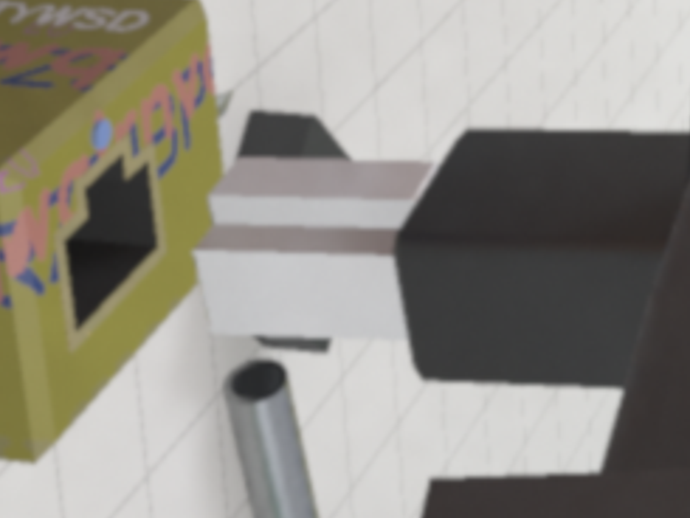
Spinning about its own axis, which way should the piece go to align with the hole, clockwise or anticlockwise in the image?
It should go clockwise.
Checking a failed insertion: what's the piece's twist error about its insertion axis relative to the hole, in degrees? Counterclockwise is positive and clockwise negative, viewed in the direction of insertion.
4°
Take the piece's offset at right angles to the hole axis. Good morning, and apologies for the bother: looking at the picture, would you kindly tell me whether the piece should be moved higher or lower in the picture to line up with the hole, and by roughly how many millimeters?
Lower, by 1 mm
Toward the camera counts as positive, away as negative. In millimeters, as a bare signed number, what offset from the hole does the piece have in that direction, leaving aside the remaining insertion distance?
1
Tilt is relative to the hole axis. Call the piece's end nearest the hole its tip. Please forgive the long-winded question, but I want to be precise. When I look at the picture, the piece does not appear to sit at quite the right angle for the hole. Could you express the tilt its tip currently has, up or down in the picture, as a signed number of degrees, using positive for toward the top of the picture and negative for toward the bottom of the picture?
-3°
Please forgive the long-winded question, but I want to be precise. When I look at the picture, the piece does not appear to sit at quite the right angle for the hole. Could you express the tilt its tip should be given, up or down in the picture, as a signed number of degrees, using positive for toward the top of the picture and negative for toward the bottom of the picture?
+3°
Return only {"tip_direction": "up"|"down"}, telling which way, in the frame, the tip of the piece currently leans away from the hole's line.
{"tip_direction": "down"}
